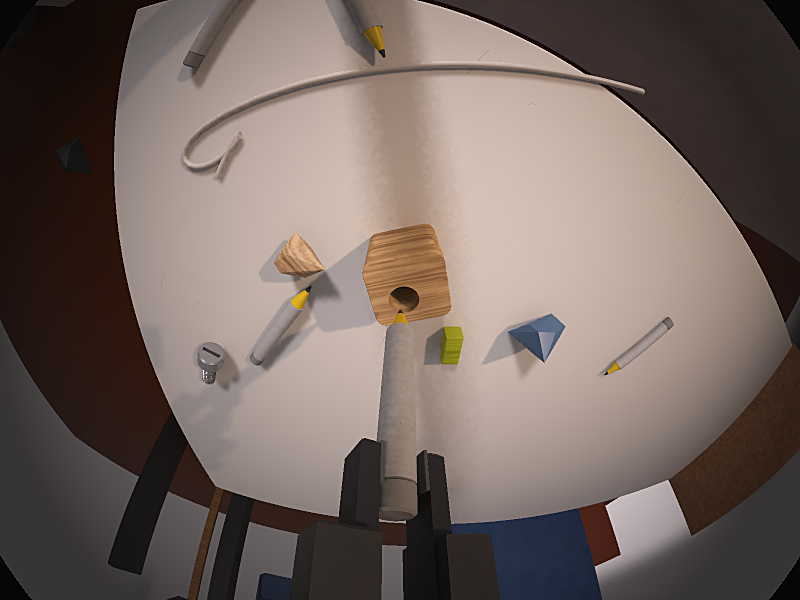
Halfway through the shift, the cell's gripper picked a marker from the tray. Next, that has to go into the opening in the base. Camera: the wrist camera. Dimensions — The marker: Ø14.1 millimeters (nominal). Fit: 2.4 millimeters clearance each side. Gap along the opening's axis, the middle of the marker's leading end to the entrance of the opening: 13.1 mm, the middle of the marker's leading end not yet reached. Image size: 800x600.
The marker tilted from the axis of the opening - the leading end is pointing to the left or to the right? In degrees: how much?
2° right

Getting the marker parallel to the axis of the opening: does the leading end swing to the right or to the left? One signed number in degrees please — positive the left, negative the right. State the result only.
2

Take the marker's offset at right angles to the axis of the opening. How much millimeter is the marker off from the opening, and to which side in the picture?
2.3 mm to the left

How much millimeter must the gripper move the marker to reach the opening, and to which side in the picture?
2.3 mm to the right

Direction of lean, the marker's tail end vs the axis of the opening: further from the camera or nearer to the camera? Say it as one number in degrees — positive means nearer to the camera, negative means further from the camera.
1
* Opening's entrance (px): (403, 299)
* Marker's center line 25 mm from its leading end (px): (399, 337)
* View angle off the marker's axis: 33°
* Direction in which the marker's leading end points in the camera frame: [0.02, -0.53, 0.85]
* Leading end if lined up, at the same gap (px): (404, 312)
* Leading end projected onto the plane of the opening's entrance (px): (400, 298)
